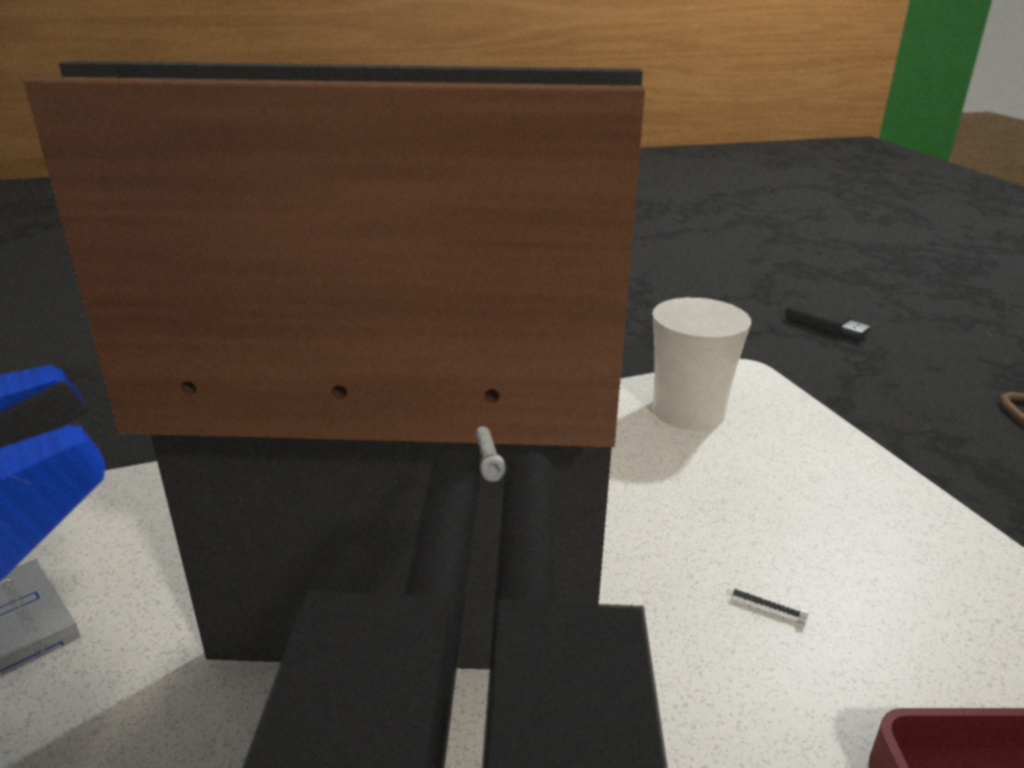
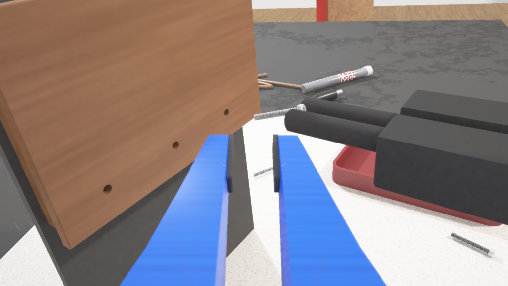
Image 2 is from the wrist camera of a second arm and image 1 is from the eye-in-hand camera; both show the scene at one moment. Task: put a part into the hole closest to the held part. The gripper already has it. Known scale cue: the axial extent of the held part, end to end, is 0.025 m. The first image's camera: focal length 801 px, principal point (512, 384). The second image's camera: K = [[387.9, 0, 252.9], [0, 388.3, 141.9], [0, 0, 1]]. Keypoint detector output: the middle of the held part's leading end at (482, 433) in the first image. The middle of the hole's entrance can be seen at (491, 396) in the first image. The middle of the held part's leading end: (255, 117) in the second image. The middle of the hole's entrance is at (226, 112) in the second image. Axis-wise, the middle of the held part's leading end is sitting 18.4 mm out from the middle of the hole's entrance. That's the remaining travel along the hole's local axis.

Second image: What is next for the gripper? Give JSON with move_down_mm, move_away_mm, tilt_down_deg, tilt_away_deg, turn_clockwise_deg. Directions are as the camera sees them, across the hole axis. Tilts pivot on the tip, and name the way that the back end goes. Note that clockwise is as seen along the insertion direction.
{"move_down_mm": 0.8, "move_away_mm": 1.5, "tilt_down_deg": 19, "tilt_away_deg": 2, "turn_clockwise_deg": 0}
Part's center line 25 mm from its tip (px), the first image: (492, 469)
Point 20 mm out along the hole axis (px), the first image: (486, 443)
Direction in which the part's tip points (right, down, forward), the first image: [-0.11, -0.20, 0.97]
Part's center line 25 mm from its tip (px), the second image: (303, 109)
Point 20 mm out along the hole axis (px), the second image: (259, 120)
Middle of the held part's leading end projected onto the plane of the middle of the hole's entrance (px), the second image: (225, 110)
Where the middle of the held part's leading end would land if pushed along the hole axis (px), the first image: (488, 390)
